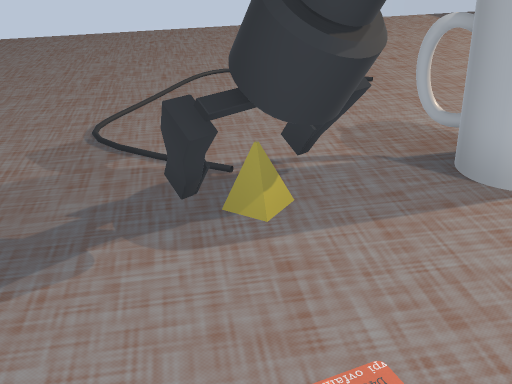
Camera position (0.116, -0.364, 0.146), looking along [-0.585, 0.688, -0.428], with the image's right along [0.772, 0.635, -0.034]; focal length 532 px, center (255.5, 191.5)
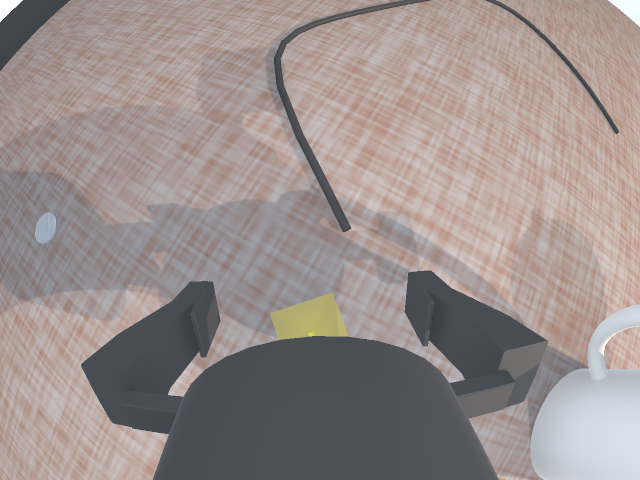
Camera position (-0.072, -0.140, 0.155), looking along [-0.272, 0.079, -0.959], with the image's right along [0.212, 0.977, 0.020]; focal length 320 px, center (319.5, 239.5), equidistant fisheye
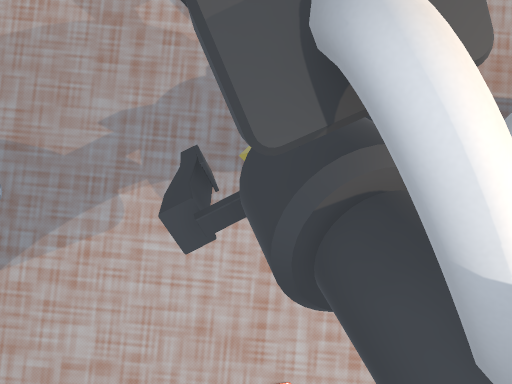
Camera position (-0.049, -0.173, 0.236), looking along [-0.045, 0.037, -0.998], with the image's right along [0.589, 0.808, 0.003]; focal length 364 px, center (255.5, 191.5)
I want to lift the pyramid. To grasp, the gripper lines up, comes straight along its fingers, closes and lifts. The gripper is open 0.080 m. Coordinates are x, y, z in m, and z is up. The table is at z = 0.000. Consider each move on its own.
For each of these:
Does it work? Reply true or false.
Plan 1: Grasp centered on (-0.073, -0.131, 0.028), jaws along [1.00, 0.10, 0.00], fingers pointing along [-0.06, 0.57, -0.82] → true
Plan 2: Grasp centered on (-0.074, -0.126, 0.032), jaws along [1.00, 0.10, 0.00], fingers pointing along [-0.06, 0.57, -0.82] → false
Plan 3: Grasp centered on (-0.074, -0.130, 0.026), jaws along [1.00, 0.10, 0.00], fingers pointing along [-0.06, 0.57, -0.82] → true
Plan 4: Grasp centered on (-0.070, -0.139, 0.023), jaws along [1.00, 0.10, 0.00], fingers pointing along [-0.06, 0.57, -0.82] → true
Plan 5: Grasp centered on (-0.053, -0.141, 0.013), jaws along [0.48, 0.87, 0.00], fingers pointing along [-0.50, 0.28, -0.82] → false
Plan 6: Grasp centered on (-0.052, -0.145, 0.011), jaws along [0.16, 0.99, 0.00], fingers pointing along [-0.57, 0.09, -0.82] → false
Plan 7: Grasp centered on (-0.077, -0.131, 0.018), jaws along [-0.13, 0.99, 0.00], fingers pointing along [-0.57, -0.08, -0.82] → true
